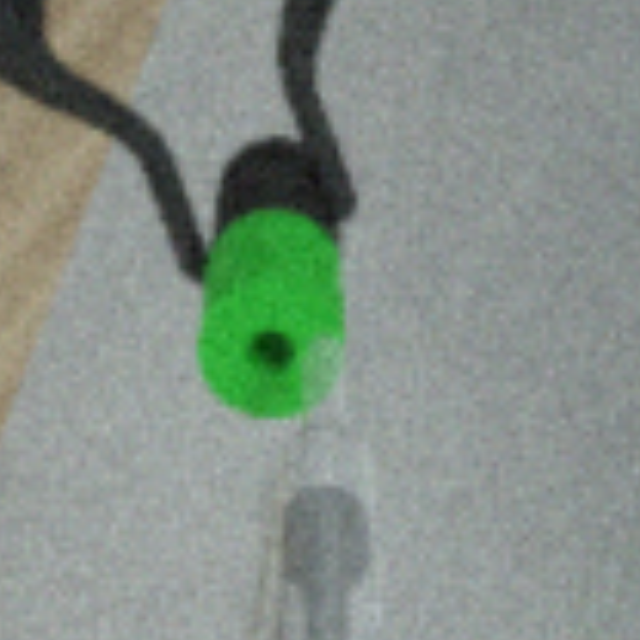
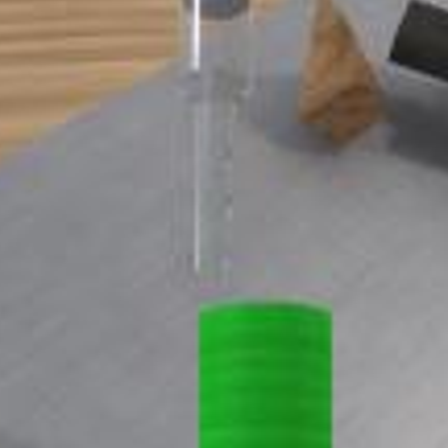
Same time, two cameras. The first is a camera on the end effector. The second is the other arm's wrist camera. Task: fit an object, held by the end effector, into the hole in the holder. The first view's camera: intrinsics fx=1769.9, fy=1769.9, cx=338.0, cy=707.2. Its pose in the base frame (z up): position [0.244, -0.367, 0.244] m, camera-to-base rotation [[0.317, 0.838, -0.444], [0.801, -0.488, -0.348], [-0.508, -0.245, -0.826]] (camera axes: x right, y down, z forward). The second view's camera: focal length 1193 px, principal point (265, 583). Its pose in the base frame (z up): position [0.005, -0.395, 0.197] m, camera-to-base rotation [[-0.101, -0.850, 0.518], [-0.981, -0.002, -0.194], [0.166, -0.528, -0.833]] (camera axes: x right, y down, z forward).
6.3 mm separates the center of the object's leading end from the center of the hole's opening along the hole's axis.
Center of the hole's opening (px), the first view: (270, 352)
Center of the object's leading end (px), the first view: (324, 351)
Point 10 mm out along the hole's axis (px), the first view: (268, 390)
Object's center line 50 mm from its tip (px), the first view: (326, 607)
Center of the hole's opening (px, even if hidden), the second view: (265, 318)
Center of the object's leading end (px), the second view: (211, 269)
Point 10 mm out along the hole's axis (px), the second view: (265, 242)
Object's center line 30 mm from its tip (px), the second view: (215, 45)
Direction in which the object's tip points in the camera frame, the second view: [-0.02, 1.00, -0.05]
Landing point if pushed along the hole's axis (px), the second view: (211, 318)
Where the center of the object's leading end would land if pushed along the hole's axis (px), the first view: (323, 328)
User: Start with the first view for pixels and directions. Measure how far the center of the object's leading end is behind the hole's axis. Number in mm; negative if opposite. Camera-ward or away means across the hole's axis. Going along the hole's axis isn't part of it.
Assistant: -3.3
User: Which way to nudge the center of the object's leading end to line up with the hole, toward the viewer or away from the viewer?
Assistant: Away
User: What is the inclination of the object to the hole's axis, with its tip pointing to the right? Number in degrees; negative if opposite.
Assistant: 0
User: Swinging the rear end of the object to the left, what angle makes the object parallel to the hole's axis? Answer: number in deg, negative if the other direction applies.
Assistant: 0
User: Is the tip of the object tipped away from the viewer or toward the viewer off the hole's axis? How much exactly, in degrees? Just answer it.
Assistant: Toward, 2°
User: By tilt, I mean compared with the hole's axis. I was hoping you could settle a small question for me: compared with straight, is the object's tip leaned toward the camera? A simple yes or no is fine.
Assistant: Yes
